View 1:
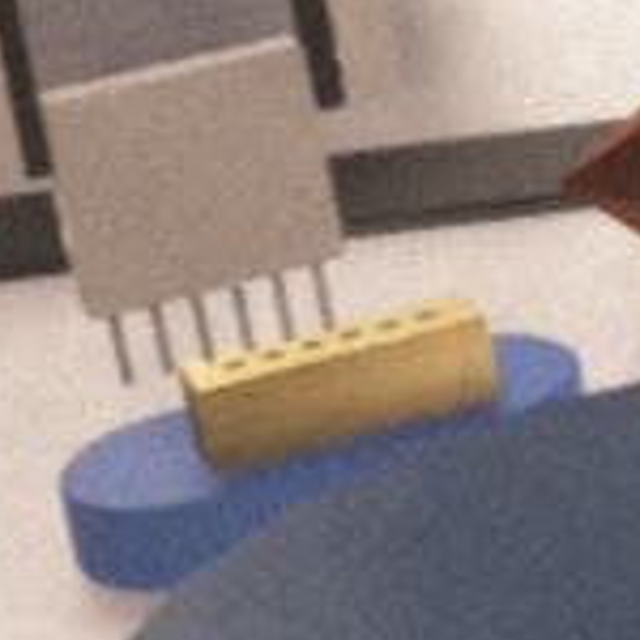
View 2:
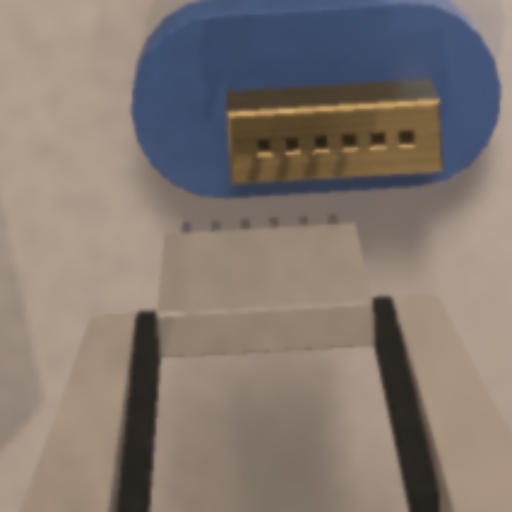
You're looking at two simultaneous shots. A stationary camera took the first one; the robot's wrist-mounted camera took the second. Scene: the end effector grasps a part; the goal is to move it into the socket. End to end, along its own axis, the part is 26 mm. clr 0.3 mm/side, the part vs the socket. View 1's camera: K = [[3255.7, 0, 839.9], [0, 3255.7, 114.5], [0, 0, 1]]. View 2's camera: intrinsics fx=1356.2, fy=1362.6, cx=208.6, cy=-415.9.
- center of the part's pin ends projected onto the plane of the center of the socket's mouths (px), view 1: (238, 394)
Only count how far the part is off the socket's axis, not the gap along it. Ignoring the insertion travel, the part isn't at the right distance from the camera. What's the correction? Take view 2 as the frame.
Bring it closer to the camera.
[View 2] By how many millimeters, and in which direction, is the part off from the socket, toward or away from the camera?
6.7 mm away from the camera
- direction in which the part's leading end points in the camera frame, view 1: [0.15, 0.95, 0.27]
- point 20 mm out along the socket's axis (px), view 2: (351, 217)
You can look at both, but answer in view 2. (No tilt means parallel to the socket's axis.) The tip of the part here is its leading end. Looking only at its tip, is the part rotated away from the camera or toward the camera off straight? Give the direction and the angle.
Away from the camera, 2°
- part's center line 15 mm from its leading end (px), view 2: (263, 281)
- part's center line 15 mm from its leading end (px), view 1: (193, 190)
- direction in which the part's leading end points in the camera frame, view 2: [0.01, 0.04, 1.00]
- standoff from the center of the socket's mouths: 3.5 mm
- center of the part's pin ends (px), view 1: (230, 357)
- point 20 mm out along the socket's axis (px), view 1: (289, 125)
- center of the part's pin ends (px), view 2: (259, 222)
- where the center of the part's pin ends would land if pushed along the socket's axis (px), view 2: (258, 209)
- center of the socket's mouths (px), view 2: (335, 143)
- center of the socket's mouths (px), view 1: (331, 339)
